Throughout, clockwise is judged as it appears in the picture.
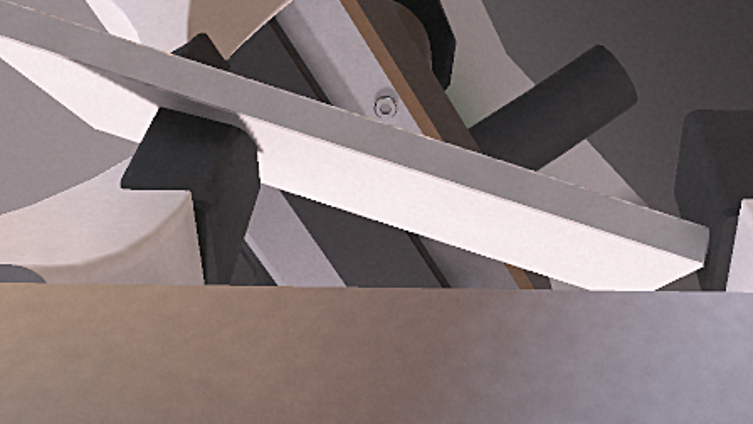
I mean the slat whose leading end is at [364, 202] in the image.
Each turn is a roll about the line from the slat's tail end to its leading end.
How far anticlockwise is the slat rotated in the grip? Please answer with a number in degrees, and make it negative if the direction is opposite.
-17.2

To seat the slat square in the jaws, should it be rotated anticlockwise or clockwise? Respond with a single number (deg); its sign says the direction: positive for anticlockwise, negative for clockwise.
17.2

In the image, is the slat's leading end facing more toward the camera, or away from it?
away
